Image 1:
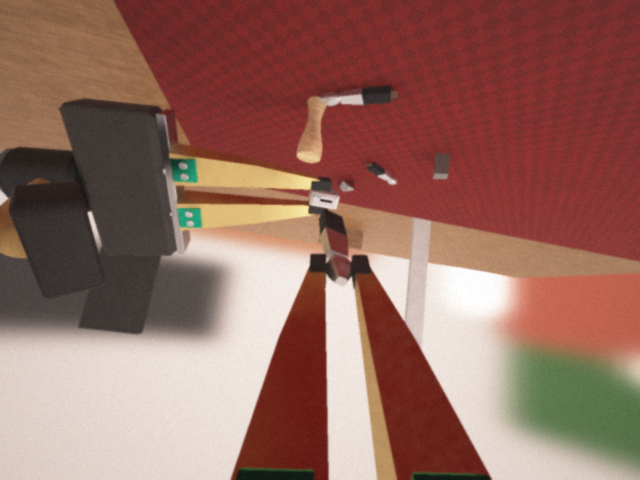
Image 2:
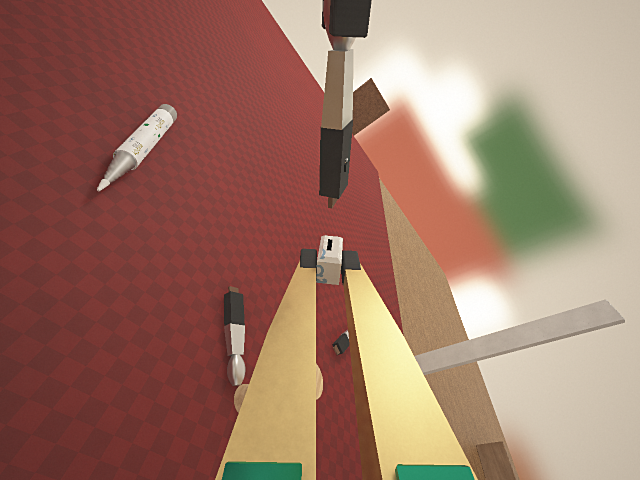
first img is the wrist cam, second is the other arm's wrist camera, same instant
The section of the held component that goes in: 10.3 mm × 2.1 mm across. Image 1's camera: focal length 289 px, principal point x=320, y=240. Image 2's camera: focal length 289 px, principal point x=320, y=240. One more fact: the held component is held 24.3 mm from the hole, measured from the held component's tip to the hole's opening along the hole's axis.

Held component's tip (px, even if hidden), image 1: x=329, y=213
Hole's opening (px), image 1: x=326, y=201
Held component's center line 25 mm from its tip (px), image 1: x=332, y=228
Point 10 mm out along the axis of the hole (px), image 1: x=327, y=206
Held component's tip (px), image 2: x=333, y=203
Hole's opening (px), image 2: x=329, y=244
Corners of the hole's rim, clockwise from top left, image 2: x=328, y=239, x=332, y=239, x=331, y=250, x=326, y=250
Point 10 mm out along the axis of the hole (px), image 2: x=331, y=228
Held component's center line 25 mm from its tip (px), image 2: x=335, y=152
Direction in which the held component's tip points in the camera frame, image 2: [-0.02, 0.80, 0.60]
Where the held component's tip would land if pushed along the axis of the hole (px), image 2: x=329, y=244
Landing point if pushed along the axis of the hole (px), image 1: x=326, y=200

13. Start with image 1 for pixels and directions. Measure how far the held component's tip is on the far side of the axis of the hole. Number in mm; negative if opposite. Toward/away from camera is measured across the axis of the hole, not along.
0

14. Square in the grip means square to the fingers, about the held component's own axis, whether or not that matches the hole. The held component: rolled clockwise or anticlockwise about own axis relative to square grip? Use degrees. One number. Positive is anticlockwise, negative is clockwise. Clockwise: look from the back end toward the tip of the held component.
-25

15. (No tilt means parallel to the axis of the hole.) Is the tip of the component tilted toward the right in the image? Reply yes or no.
yes

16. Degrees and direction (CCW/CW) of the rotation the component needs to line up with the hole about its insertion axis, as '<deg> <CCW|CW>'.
14 CCW

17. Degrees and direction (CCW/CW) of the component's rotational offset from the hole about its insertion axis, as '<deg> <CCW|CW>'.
14 CW

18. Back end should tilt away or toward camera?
away
